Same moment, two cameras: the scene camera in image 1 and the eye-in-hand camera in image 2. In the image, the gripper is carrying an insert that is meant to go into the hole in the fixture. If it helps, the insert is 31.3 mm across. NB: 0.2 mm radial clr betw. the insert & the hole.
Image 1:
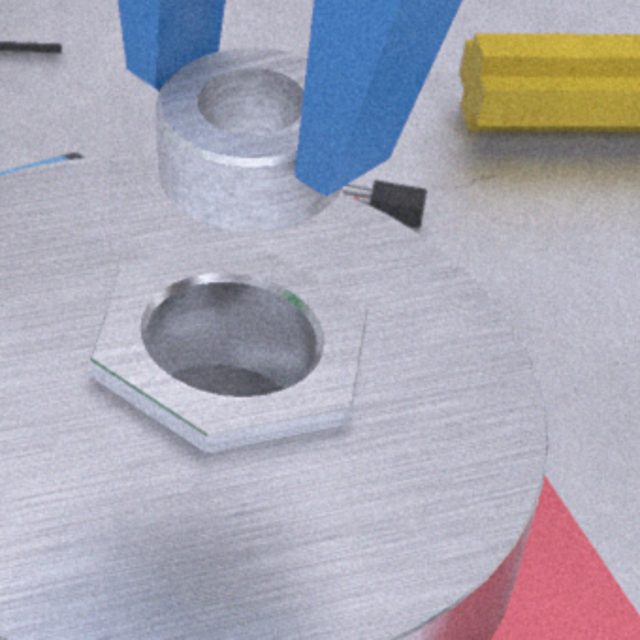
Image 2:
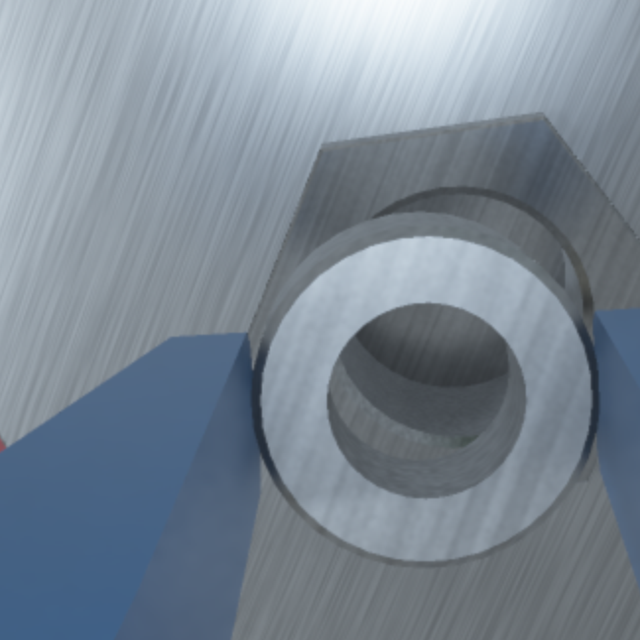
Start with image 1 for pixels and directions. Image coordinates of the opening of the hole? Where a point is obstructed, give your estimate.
(232, 332)
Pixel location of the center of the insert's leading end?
(252, 169)
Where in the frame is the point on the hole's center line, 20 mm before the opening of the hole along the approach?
(243, 249)
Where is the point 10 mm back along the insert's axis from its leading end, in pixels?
(252, 122)
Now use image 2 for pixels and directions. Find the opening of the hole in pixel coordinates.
(457, 320)
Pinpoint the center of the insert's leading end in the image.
(418, 371)
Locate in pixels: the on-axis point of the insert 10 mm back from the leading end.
(424, 391)
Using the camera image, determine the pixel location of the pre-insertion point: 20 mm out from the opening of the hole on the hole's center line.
(464, 365)
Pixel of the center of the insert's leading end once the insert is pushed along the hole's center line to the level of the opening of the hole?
(413, 270)
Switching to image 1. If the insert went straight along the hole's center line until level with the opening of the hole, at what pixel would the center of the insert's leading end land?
(227, 363)
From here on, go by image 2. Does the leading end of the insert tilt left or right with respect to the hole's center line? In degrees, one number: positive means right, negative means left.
-2
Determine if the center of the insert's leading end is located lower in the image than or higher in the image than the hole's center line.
Higher
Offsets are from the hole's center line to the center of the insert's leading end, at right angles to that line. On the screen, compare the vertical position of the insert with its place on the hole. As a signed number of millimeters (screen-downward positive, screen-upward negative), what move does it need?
+6.4 mm
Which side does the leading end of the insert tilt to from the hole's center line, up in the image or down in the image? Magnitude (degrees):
Down, 6°
